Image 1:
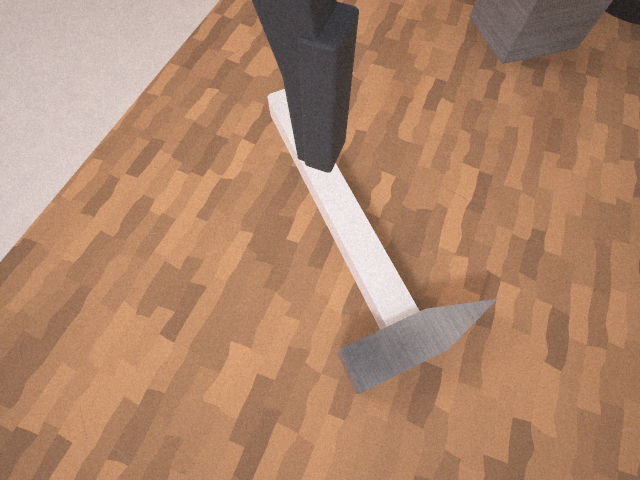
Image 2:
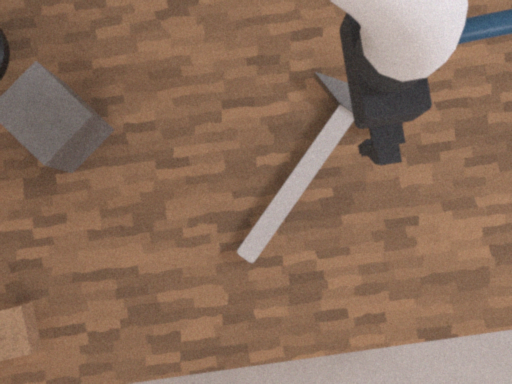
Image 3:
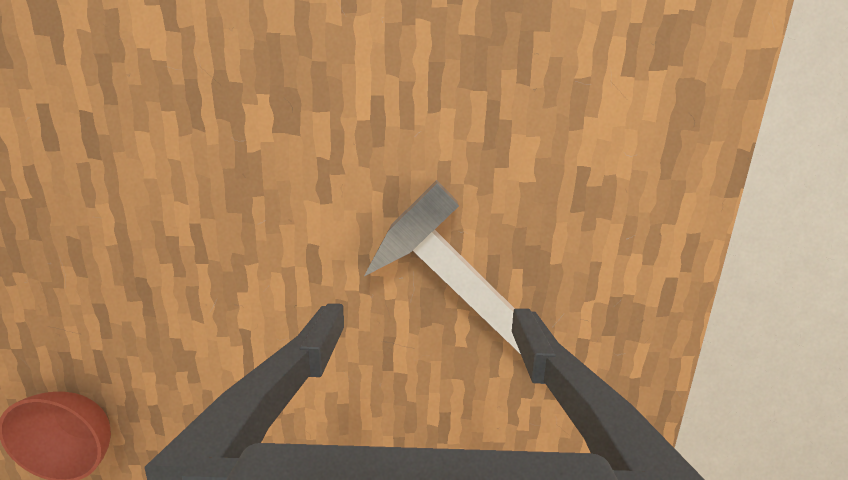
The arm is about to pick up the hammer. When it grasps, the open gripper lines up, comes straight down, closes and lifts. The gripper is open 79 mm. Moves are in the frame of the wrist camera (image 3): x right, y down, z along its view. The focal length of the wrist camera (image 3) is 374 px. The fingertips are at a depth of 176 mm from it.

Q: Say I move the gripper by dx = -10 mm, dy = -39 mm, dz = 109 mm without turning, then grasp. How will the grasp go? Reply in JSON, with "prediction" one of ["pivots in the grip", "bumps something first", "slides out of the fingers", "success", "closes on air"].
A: {"prediction": "success"}

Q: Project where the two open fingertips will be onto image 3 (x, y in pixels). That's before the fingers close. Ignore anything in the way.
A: [361, 235] and [464, 237]

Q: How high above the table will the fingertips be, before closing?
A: 10 mm

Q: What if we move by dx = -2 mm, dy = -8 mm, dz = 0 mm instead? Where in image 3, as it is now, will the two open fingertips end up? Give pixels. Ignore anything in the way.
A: [338, 298] and [507, 303]

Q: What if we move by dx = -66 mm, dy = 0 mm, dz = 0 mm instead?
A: [203, 316] and [371, 320]

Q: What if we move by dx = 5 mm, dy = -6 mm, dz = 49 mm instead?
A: [369, 289] and [501, 292]

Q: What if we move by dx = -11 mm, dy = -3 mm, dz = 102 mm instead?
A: [358, 284] and [464, 286]

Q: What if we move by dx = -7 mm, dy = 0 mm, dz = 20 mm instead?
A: [338, 308] and [489, 312]

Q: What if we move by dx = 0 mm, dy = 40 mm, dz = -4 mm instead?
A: [342, 404] and [514, 409]

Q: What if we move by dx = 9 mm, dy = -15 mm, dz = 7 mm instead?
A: [365, 282] and [527, 286]

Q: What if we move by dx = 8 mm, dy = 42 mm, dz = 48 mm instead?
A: [374, 370] and [507, 374]
